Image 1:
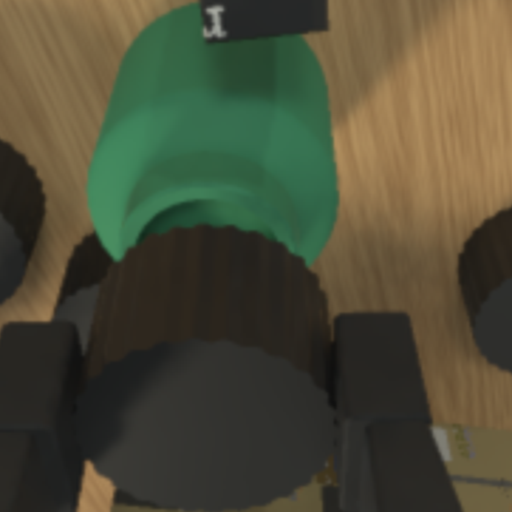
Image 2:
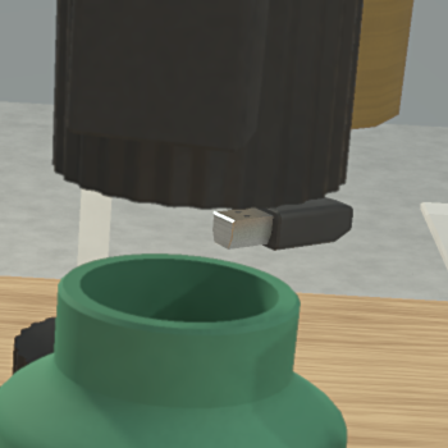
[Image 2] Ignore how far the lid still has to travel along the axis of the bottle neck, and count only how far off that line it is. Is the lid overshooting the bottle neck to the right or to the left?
right
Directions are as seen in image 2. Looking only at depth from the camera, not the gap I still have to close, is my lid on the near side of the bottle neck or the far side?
It's on the near side.
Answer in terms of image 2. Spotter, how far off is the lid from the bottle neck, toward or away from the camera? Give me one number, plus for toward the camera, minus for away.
+2.0 mm
